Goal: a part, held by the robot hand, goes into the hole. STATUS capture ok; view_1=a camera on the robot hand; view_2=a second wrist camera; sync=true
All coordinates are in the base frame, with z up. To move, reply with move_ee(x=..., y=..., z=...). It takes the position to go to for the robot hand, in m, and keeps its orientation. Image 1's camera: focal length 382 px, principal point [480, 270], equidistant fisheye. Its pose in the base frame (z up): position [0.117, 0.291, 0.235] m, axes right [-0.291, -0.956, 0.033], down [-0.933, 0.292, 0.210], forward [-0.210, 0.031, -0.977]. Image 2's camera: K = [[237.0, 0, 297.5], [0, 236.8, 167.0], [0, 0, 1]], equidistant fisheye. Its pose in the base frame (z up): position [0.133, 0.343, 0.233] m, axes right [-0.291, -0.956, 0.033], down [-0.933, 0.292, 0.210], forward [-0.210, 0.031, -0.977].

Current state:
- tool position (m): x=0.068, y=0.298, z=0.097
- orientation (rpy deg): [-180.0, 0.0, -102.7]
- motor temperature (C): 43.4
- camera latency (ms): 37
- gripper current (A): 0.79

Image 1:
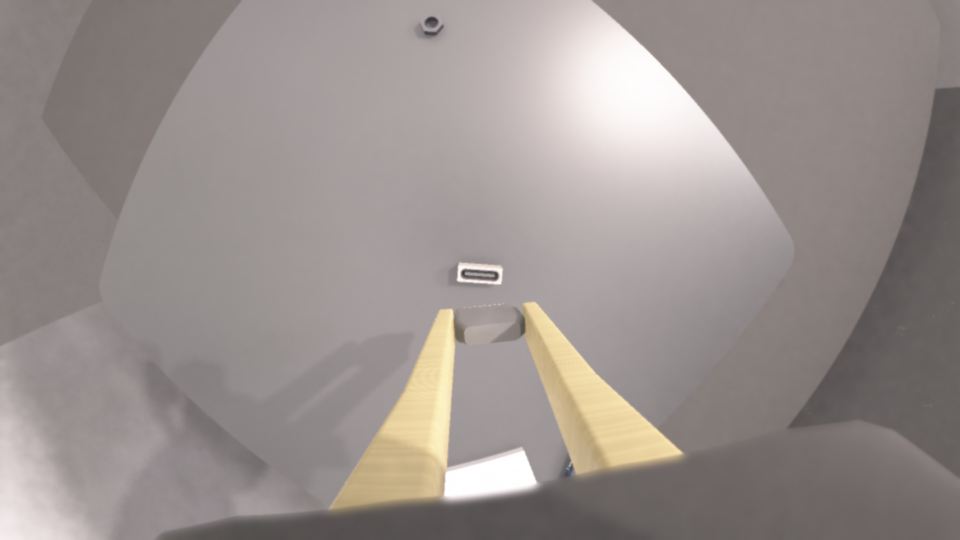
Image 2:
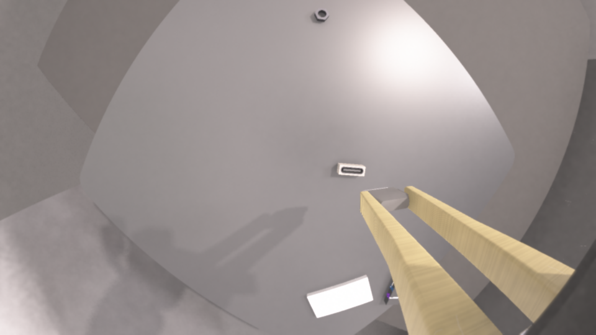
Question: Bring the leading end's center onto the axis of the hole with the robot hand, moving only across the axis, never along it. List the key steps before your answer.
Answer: Now at x=0.068, y=0.298, z=0.097
Move by x=0.000, y=-0.001, z=0.000
x: 0.068 + 0.000 = 0.068
y: 0.298 - 0.001 = 0.297
z: 0.097 + 0.000 = 0.097
Answer: move_ee(x=0.068, y=0.297, z=0.097)
